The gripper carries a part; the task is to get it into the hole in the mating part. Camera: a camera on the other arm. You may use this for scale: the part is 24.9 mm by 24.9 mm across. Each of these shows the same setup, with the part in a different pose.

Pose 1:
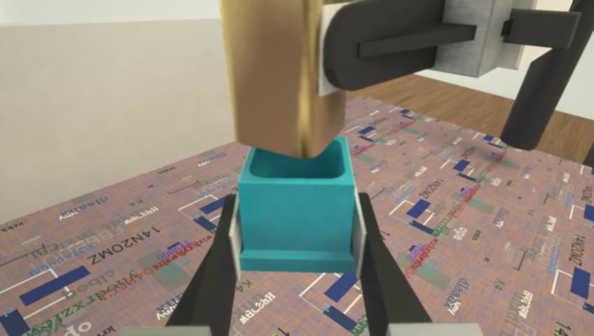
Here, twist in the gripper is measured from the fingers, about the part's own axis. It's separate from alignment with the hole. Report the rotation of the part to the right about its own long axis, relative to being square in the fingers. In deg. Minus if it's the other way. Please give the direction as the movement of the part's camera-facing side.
+16

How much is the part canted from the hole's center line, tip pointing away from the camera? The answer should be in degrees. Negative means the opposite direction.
+3
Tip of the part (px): (290, 131)
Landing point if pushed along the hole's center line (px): (291, 155)

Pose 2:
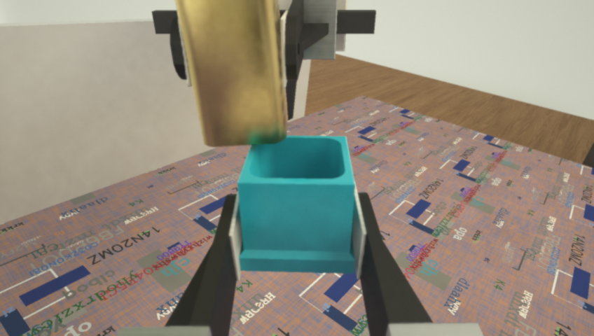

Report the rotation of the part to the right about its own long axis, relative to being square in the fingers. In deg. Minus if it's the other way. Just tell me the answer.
+3

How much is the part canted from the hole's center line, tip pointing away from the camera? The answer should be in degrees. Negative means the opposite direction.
0
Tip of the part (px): (248, 129)
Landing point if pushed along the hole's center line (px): (248, 135)

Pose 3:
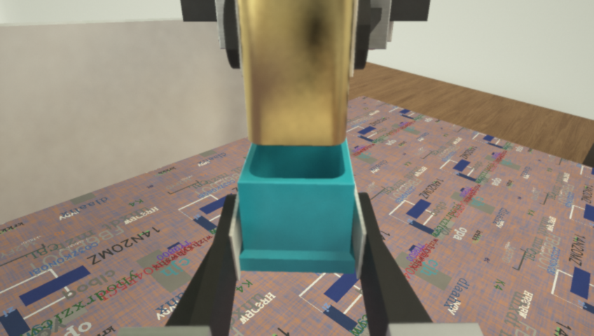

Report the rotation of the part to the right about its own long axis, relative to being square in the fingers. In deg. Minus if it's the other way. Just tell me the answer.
0

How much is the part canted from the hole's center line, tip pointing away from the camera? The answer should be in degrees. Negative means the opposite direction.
0
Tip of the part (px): (297, 127)
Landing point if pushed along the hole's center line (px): (298, 155)
